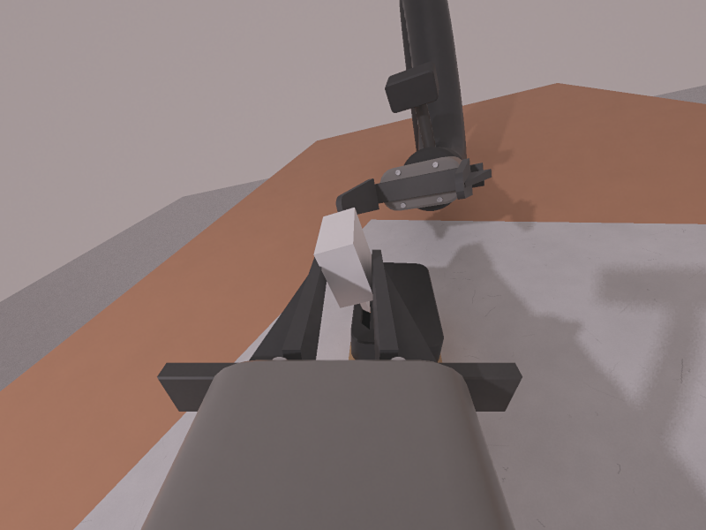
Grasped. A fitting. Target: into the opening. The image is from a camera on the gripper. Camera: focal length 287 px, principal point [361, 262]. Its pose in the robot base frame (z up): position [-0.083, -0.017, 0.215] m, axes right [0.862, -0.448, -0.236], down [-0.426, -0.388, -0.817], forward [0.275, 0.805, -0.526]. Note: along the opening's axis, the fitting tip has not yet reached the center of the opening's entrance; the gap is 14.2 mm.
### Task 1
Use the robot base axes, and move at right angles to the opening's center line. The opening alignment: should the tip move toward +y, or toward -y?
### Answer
+y
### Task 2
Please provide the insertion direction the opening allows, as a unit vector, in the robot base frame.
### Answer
[-0.20, 0.12, -0.97]
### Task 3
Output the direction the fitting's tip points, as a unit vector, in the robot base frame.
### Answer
[0.08, -0.01, -1.00]
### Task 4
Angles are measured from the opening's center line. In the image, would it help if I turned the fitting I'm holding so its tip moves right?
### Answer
No
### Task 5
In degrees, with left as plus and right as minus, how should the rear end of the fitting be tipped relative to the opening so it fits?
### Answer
-18°
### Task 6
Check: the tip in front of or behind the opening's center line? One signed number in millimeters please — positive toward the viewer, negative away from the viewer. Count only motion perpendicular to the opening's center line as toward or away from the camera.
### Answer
3
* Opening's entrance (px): [366, 314]
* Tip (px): [366, 301]
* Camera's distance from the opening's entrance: 18.6 cm
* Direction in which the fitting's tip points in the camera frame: [0.30, 0.78, 0.54]
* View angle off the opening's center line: 46°
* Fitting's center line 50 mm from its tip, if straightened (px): [367, 226]
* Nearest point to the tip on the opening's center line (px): [366, 297]
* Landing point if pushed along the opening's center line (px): [366, 318]
